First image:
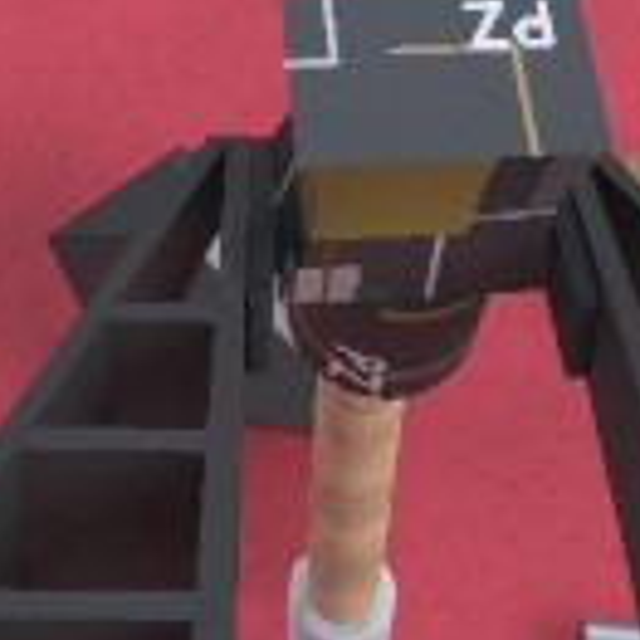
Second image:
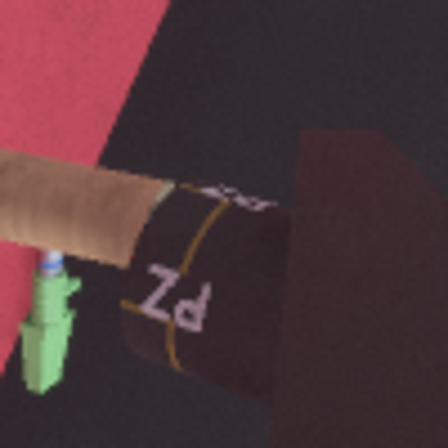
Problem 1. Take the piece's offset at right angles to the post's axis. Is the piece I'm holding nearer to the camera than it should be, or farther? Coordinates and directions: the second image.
It's nearer than it should be.
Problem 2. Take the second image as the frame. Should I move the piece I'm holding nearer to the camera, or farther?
I should move it farther.
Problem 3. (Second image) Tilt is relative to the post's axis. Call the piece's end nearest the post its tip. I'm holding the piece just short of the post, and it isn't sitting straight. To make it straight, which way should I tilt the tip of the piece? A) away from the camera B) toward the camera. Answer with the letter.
B
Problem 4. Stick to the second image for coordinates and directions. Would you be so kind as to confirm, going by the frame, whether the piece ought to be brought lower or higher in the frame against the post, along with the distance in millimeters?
Higher, 3.5 mm
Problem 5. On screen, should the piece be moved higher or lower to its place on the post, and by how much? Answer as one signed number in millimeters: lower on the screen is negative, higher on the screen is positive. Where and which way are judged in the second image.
+3.5 mm
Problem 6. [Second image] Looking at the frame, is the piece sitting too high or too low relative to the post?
Too low
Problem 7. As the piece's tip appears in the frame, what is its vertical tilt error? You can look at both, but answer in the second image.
Tip tilted up
